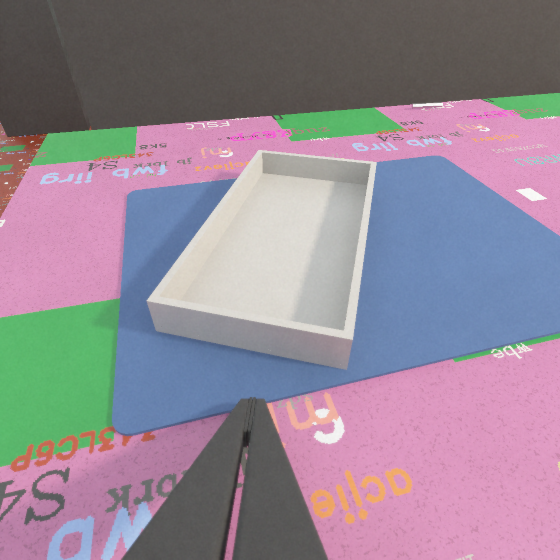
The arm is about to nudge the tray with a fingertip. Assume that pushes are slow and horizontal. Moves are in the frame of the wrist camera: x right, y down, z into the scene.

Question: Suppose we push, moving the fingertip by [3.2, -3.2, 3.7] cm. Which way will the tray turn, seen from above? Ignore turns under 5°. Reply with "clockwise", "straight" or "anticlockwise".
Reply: anticlockwise

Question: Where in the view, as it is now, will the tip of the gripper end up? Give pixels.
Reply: [323, 313]

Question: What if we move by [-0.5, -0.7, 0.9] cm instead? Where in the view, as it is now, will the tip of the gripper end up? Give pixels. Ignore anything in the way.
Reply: [242, 380]

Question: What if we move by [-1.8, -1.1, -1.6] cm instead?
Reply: [197, 388]
